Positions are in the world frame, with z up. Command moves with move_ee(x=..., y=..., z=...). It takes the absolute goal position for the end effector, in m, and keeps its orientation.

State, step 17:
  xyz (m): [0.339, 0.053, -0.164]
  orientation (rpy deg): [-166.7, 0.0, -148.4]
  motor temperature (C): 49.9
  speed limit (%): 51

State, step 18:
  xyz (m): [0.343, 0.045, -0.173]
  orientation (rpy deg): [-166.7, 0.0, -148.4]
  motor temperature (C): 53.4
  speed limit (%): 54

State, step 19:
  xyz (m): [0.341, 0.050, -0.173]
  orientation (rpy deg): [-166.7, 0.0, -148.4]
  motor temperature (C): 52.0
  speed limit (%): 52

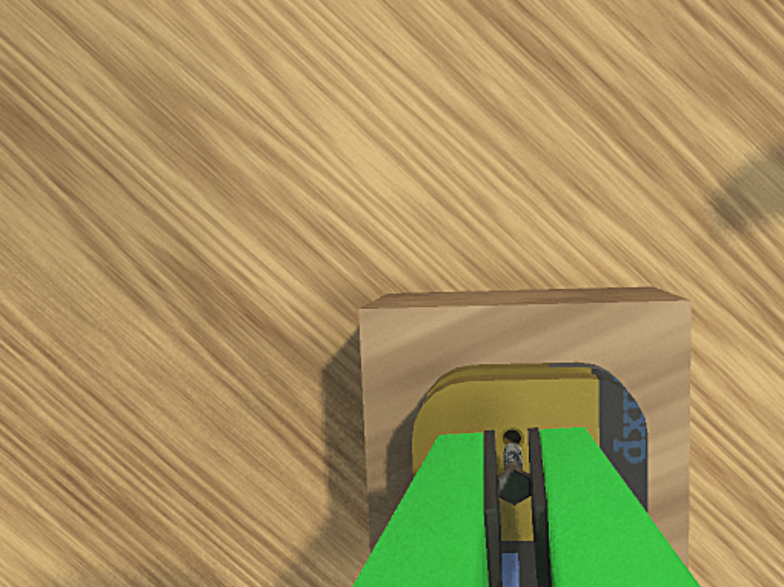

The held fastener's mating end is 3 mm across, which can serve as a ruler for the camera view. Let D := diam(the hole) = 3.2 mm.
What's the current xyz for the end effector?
[0.341, 0.050, -0.173]
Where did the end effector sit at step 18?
[0.343, 0.045, -0.173]
